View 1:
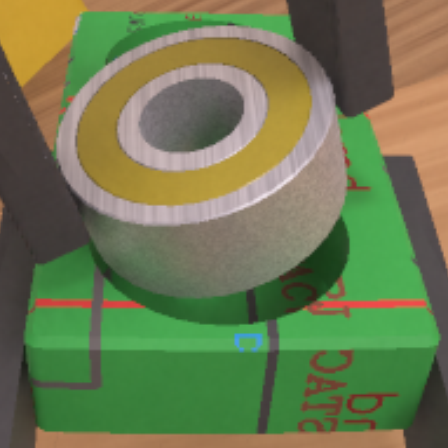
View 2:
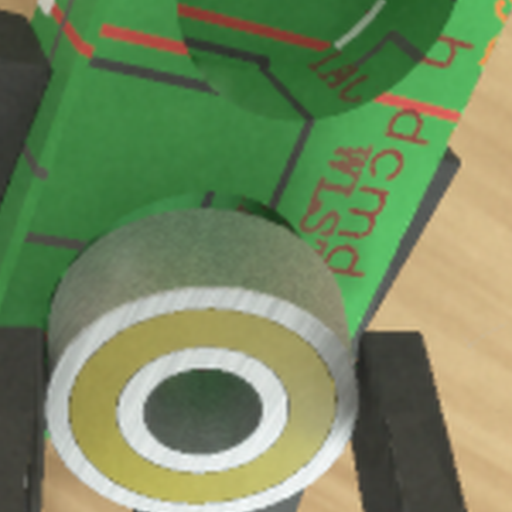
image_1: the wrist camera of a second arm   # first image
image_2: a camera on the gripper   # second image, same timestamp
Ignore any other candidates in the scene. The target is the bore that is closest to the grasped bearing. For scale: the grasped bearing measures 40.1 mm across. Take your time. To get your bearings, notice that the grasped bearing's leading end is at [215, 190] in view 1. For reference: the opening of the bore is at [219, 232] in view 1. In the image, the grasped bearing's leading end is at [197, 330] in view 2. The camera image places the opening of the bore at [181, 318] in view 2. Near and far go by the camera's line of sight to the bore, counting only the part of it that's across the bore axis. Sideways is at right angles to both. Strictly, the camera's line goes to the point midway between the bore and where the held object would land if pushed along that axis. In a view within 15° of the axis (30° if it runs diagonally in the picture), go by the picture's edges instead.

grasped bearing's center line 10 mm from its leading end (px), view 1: [201, 144]
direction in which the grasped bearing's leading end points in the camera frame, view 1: [0.24, 0.70, 0.67]
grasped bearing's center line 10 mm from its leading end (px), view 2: [200, 379]
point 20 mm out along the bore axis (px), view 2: [233, 405]
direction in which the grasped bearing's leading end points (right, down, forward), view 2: [0.00, -0.62, 0.79]
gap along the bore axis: 6 mm
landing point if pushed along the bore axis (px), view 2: [181, 304]
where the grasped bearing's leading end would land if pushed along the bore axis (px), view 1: [213, 222]

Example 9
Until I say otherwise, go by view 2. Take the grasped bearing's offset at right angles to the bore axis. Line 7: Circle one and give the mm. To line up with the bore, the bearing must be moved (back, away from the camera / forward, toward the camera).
Back, away from the camera, 2 mm

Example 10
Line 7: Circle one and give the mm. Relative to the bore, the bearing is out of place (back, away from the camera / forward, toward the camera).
Forward, toward the camera, 2 mm

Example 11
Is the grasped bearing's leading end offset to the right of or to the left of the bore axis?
right

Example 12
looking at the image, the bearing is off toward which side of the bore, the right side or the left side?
the right side

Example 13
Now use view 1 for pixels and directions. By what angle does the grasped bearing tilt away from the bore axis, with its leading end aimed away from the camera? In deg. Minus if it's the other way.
11

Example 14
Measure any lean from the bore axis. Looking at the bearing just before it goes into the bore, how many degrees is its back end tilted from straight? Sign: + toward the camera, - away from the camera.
+11°
